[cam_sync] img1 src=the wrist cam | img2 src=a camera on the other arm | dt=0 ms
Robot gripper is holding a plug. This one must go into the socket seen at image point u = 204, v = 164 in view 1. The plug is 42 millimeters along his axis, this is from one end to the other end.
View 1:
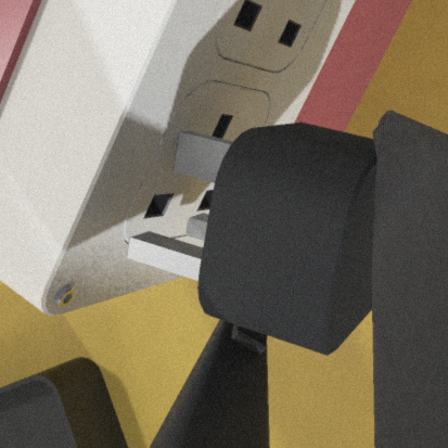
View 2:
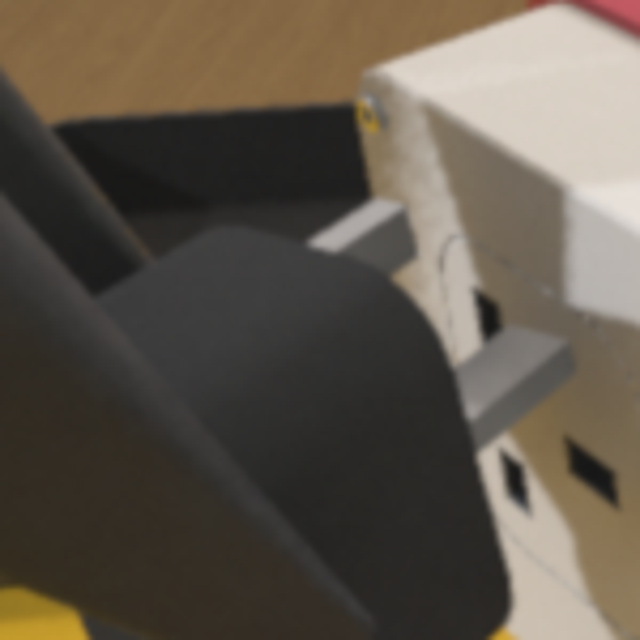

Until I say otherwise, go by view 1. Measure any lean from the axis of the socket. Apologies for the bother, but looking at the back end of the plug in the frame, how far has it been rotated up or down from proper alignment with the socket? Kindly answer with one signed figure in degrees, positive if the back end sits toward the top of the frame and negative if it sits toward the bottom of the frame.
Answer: +15°

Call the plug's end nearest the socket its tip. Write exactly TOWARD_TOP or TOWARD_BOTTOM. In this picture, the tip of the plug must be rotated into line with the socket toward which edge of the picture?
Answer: TOWARD_TOP

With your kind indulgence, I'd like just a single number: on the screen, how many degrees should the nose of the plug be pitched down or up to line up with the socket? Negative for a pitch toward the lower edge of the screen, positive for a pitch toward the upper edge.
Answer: +15°

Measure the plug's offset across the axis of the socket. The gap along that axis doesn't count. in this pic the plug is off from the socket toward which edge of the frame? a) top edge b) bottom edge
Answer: b

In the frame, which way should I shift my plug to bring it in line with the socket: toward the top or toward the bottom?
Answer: top

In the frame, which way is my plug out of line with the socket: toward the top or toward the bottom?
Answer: bottom

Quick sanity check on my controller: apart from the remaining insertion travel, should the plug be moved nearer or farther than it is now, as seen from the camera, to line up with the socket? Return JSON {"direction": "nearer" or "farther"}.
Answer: {"direction": "farther"}

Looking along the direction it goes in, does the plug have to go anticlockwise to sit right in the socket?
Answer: No

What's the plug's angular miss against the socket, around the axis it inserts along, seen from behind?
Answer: 5 degrees counterclockwise
